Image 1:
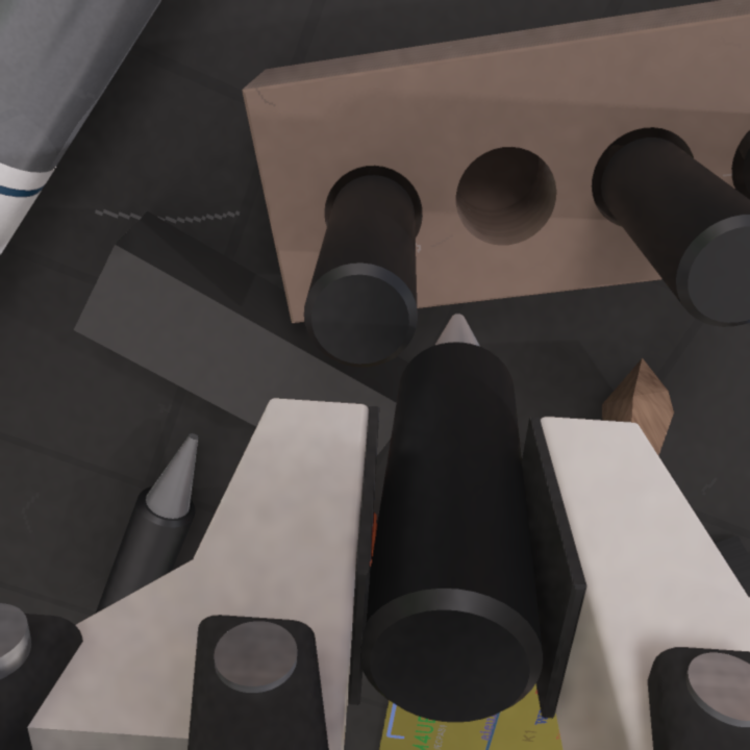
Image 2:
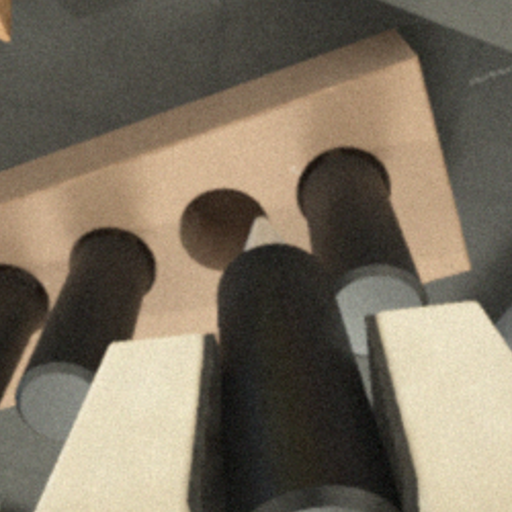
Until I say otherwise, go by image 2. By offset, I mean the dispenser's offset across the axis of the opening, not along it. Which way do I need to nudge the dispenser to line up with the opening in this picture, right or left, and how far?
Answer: Left, 6 mm
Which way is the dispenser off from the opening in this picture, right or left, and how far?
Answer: Right, 6 mm
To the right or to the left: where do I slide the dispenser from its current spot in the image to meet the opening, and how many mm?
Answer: To the left, 6 mm
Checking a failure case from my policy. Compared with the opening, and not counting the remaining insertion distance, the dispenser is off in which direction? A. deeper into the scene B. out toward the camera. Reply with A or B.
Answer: B
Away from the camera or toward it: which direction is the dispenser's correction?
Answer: Away from the camera.
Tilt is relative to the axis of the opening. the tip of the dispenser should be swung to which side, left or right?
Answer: right
